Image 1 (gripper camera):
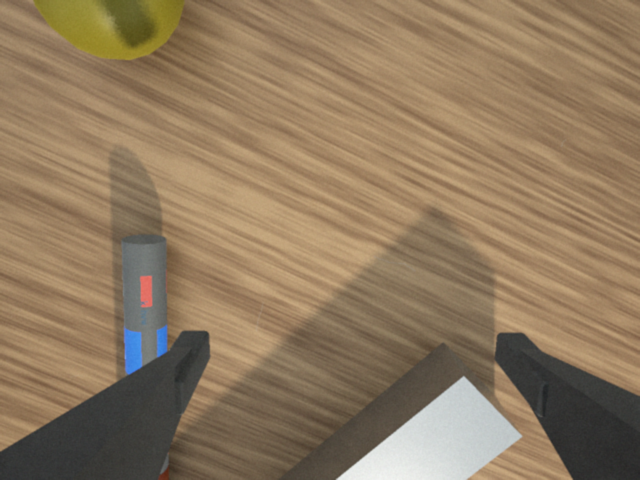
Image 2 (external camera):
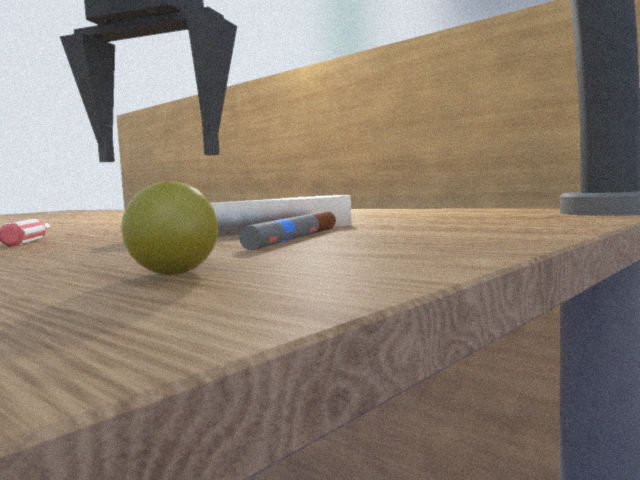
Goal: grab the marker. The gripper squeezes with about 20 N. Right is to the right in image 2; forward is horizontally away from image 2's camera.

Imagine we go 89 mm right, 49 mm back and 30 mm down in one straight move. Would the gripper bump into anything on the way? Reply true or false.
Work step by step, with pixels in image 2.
Path of the gripper's tip: (157, 158) to (281, 198)
Height above the table: 63 mm to 32 mm
Nothing is in the way.
Answer: false
